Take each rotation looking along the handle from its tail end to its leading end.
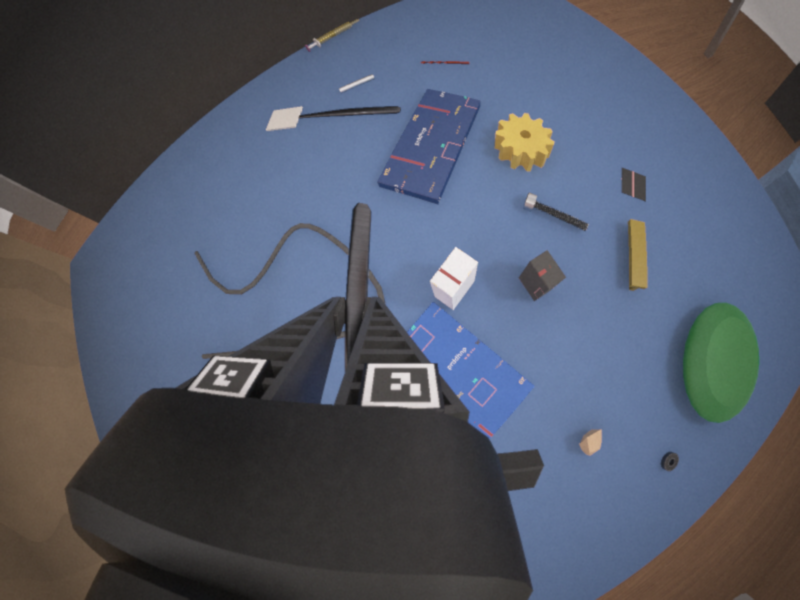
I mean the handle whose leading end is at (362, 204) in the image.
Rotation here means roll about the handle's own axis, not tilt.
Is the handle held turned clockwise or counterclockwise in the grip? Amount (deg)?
clockwise, 21°
